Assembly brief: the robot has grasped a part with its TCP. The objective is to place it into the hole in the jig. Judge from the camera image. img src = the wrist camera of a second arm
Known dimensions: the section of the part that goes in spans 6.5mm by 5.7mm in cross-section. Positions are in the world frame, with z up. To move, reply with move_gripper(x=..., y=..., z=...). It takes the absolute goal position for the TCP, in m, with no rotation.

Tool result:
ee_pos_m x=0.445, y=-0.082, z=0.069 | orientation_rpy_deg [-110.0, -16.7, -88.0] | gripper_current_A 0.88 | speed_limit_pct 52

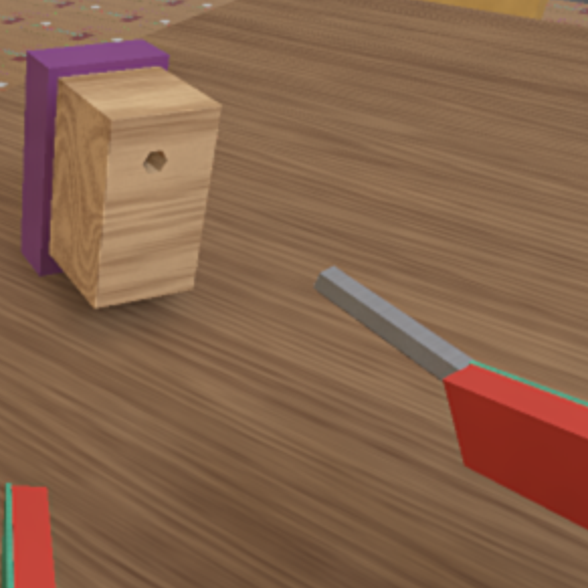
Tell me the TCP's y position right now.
-0.082 m
